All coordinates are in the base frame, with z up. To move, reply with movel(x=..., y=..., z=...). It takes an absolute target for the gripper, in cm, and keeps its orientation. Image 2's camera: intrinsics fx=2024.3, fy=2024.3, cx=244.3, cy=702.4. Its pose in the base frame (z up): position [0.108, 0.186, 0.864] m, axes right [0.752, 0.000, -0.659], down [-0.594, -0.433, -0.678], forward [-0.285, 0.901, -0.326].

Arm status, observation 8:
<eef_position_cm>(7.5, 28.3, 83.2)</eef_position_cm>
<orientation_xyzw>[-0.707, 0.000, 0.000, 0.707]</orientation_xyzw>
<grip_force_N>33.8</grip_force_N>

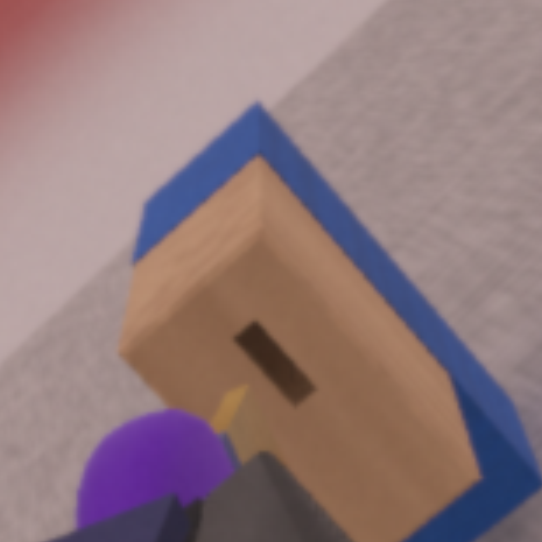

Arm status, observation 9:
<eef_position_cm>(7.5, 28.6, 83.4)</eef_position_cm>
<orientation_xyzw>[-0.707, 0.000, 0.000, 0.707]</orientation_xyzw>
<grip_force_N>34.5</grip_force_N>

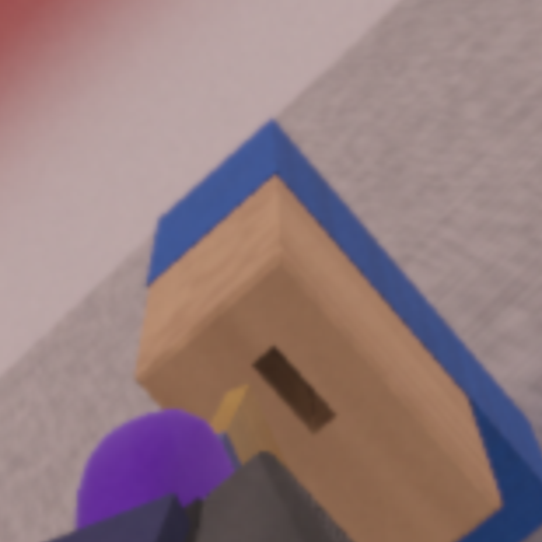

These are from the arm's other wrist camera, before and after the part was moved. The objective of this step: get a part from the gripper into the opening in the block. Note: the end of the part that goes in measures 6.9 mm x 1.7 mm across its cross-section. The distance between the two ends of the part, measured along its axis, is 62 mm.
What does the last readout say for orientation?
[-0.707, 0.000, 0.000, 0.707]
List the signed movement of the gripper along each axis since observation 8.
(0.0, 0.3, 0.2)
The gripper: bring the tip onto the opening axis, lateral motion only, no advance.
movel(x=7.5, y=28.6, z=82.9)
